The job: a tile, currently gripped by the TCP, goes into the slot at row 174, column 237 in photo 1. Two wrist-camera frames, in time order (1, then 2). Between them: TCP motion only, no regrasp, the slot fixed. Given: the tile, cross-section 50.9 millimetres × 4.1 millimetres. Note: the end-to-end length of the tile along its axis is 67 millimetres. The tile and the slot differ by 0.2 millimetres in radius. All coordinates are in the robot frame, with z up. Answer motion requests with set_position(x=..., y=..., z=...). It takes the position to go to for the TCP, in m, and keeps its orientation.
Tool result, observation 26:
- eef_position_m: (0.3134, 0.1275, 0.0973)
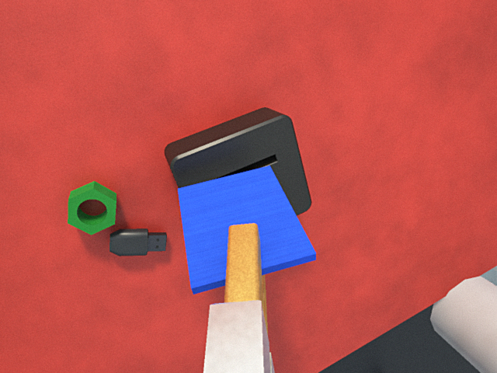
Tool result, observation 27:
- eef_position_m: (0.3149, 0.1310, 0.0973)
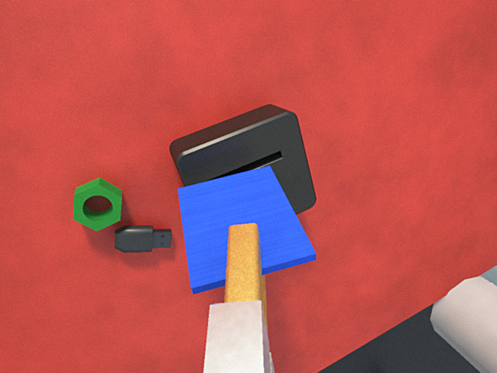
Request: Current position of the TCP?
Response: (0.3149, 0.1310, 0.0973)

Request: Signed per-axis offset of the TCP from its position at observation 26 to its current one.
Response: (0.0015, 0.0035, 0.0000)

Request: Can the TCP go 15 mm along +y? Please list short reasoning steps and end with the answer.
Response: Now at (0.3149, 0.1310, 0.0973)
Move by (0.0000, 0.0150, 0.0000)
x: 0.3149 + 0.0000 = 0.3149
y: 0.1310 + 0.0150 = 0.1460
z: 0.0973 + 0.0000 = 0.0973
Final answer: set_position(x=0.3149, y=0.1460, z=0.0973)
